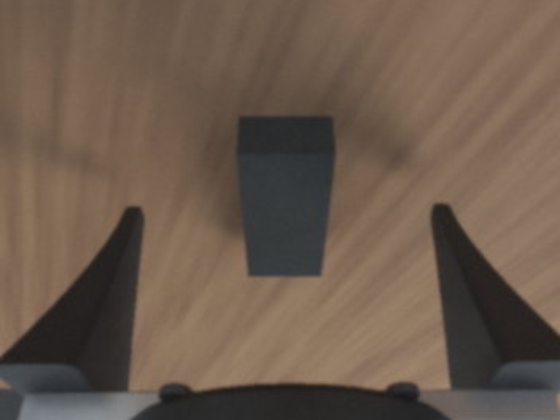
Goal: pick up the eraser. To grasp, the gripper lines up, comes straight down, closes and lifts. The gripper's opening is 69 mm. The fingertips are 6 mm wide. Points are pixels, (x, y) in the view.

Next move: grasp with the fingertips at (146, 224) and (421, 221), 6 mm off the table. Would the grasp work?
Yes.
